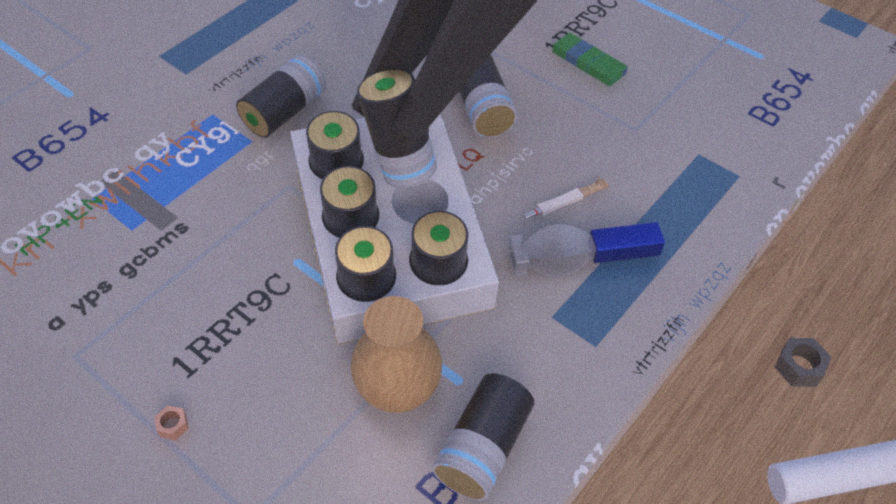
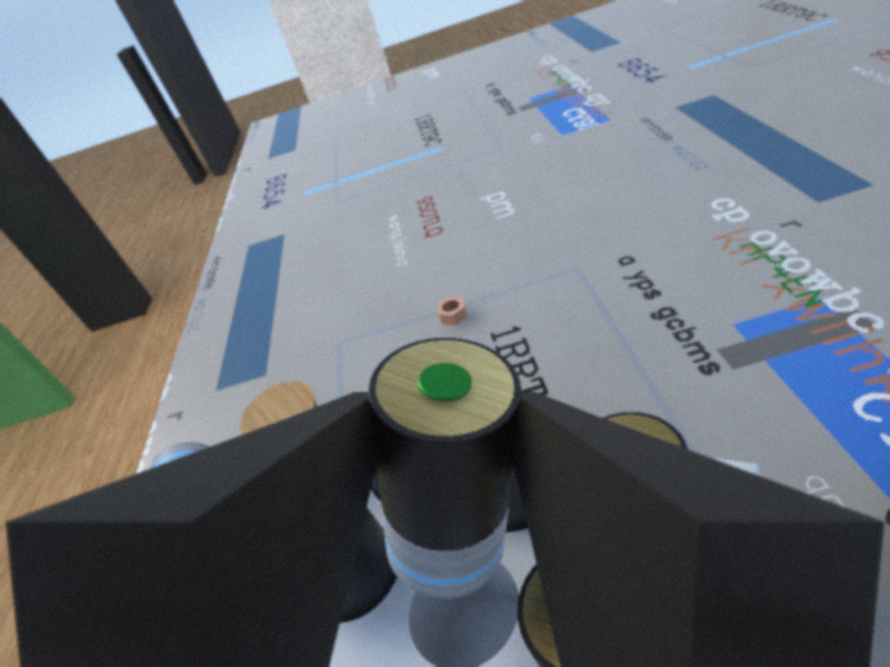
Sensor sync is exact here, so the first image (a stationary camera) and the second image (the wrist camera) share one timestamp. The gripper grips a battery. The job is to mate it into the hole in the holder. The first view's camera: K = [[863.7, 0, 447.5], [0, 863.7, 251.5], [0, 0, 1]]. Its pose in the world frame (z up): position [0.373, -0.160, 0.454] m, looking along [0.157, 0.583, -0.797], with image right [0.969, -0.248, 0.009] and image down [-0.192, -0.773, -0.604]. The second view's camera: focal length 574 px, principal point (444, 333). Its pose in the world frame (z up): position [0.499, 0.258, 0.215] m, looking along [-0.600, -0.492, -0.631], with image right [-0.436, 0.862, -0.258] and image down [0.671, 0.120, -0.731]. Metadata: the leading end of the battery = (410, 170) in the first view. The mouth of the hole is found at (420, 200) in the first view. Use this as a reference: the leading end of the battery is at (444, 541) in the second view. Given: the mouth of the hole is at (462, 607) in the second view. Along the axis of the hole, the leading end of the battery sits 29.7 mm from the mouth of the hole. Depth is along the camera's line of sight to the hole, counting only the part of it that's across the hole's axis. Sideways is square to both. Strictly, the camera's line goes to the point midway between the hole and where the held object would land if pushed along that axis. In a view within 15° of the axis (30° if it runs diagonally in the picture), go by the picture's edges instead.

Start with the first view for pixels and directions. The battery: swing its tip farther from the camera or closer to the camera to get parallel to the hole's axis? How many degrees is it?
farther, 16°

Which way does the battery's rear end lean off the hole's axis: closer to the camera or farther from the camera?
farther

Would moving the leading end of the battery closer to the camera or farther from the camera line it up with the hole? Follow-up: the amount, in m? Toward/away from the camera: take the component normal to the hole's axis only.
closer, 0.0013 m

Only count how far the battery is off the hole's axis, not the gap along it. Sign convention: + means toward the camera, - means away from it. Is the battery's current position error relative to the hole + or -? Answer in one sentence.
The error is -.

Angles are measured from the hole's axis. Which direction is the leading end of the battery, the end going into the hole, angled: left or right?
right

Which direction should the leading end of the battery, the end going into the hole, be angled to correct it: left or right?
left
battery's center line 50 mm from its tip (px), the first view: (390, 101)
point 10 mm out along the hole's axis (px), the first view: (420, 191)
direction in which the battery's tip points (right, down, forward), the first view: [0.19, 0.72, 0.67]
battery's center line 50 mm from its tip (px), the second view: (444, 418)
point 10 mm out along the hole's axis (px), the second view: (451, 592)
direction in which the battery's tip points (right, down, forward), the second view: [0.00, 0.79, 0.62]
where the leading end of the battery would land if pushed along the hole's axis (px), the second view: (477, 592)
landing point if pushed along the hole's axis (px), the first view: (410, 199)

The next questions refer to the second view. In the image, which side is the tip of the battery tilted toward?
Left

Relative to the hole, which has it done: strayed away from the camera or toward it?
away

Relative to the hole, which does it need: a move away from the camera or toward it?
toward
